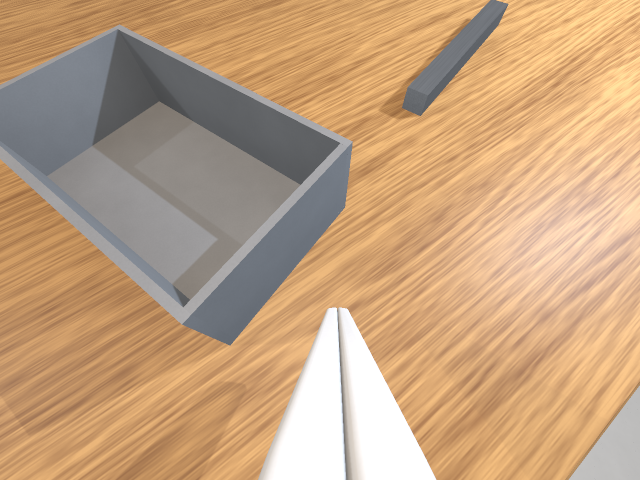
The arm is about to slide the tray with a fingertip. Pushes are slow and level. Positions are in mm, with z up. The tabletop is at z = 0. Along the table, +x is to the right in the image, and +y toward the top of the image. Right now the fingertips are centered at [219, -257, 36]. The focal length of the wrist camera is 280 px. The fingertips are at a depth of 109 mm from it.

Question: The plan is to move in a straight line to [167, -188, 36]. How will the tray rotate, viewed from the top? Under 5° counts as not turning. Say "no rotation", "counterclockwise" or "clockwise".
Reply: counterclockwise

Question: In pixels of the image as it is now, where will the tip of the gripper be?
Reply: [230, 177]

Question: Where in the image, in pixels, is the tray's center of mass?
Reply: [173, 173]

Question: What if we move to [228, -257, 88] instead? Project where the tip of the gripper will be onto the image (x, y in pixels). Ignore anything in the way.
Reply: [383, 261]

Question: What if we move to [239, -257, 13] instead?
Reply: [378, 326]

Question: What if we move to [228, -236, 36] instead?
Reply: [356, 264]

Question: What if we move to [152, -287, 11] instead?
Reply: [176, 401]

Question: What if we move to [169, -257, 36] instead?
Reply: [208, 315]

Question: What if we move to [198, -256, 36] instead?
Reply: [281, 311]
